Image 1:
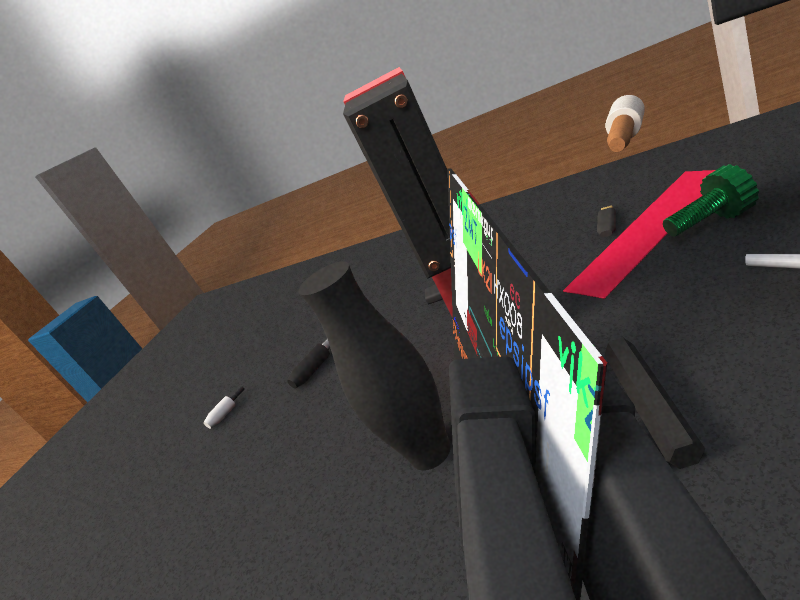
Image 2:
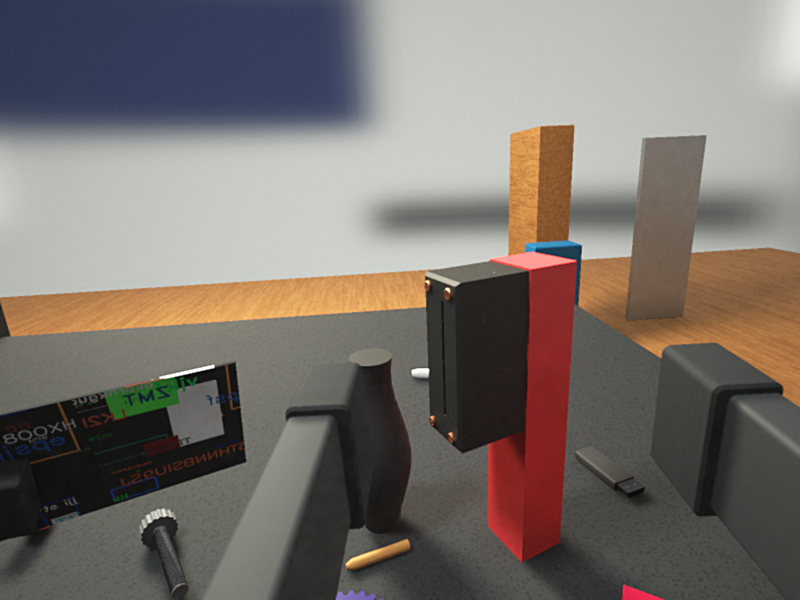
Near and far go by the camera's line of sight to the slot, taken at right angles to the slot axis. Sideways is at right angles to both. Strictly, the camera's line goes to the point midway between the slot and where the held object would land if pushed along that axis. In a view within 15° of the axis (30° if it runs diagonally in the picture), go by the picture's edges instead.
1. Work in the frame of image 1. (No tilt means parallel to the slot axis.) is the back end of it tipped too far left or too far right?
right

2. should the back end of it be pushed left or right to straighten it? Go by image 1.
left

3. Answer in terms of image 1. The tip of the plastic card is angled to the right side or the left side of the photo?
It is angled to the left side.

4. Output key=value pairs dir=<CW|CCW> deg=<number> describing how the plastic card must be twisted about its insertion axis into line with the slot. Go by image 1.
dir=CCW deg=22

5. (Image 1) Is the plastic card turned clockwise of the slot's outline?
Yes.

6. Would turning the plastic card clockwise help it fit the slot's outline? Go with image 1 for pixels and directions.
No.

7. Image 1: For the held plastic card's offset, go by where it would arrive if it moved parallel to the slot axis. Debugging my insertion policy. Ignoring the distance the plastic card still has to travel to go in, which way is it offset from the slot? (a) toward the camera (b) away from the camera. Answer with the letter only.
b

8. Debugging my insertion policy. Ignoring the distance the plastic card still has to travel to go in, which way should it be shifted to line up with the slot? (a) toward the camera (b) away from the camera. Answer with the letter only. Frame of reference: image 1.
a
